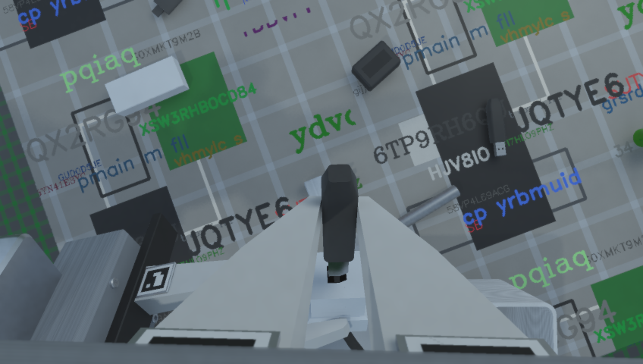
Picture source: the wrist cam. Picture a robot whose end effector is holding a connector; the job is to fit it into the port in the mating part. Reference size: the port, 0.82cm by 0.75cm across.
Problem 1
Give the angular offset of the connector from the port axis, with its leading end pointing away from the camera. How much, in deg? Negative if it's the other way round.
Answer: 4.9

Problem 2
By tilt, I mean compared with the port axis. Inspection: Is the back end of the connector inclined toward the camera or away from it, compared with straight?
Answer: The back end is inclined 4.9° toward the camera.

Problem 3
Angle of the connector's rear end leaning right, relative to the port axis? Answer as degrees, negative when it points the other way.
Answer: -0.7

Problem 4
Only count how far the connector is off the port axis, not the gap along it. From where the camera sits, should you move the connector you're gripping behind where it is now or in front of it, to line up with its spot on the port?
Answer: Behind
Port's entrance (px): (336,274)
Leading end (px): (337,266)
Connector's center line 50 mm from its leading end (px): (339,174)
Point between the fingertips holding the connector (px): (338,205)
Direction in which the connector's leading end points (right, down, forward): [0.02, 0.68, 0.73]
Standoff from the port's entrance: 8 mm
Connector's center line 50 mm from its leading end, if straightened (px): (342,164)
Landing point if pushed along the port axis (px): (337,279)
